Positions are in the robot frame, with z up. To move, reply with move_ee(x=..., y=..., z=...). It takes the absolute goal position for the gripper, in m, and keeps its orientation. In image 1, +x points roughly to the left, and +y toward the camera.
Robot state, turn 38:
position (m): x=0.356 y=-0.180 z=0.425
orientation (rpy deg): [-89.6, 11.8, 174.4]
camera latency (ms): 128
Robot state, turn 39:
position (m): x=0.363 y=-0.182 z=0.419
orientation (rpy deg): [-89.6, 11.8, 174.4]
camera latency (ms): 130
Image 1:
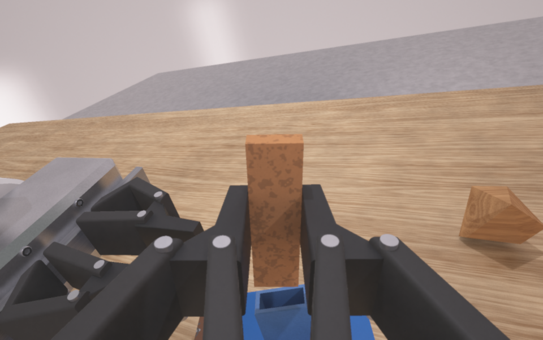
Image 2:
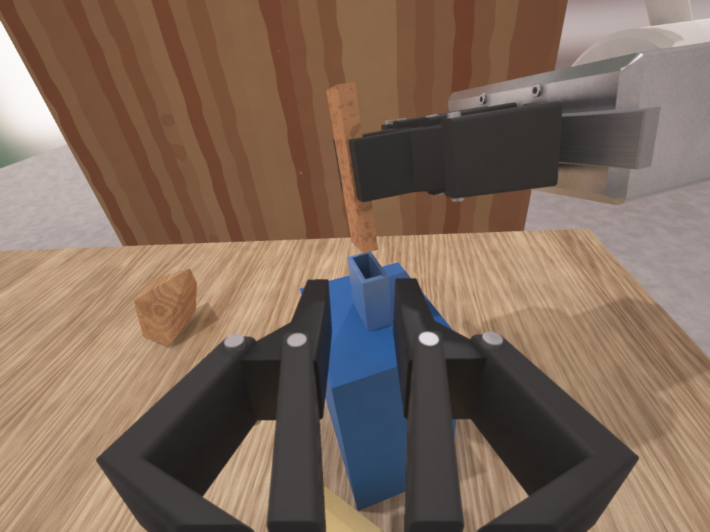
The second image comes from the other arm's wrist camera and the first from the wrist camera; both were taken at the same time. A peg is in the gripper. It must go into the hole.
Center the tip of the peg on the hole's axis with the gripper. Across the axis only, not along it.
move_ee(x=0.363, y=-0.182, z=0.419)
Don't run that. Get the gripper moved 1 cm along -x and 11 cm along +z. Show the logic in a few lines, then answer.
Now at x=0.363 y=-0.182 z=0.419
Move by x=-0.010 y=0.000 z=0.110
x: 0.363 - 0.010 = 0.353
y: -0.182 + 0.000 = -0.182
z: 0.419 + 0.110 = 0.529
Answer: move_ee(x=0.353, y=-0.182, z=0.529)
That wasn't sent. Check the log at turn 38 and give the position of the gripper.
x=0.356 y=-0.180 z=0.425
